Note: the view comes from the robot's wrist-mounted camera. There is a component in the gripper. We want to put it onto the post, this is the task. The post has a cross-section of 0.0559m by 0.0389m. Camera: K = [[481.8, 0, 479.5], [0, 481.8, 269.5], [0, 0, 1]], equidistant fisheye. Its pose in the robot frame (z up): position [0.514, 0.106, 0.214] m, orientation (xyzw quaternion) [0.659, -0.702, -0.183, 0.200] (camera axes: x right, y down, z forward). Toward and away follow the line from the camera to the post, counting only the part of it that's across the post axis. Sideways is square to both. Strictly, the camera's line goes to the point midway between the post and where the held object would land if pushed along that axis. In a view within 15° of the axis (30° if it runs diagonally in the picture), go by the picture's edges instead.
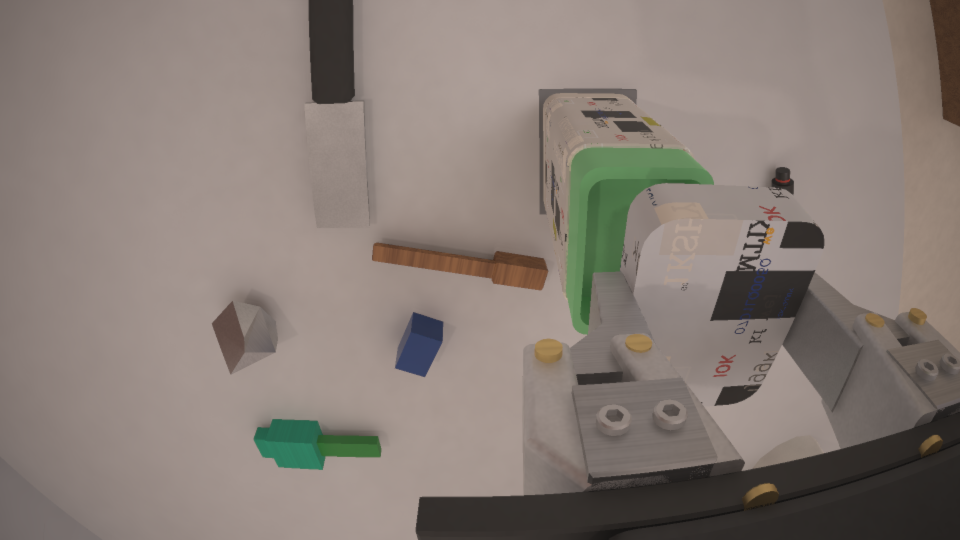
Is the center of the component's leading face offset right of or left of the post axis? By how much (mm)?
9.4 mm right

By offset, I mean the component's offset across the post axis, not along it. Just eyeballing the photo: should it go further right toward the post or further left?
It should go further left.

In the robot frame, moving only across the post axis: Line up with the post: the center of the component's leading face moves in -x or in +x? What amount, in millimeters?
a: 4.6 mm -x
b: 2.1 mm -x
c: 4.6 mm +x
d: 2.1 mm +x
a

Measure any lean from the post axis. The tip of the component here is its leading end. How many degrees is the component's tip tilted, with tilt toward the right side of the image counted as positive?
5.3°

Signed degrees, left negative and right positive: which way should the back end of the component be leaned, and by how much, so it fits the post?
+5.3°

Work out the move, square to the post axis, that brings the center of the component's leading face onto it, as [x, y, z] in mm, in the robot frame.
[-4.6, 8.2, -0.6]

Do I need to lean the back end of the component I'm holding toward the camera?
Yes.

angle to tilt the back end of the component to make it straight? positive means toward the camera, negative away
+4.3°

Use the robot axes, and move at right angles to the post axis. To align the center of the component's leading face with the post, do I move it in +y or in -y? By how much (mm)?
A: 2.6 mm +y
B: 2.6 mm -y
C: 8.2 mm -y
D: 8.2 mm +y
D

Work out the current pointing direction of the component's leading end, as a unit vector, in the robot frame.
[0.11, -0.11, -0.99]

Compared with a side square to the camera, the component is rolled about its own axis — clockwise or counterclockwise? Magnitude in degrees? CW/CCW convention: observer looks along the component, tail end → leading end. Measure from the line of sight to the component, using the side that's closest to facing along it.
30.4° clockwise

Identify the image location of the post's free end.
(641, 258)

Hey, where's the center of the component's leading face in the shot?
(697, 290)

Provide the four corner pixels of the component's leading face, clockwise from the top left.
(631, 181), (803, 188), (737, 365), (602, 370)

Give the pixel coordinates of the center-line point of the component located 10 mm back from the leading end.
(708, 318)

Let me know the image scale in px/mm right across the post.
3.4

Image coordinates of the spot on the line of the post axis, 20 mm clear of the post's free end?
(660, 297)

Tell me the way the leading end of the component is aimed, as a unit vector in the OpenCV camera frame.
[0.07, -0.62, 0.78]

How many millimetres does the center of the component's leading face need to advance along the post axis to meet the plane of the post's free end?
24.2 mm

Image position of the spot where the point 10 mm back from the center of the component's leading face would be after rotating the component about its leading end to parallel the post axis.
(711, 314)

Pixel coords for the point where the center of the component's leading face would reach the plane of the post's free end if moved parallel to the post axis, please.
(669, 243)
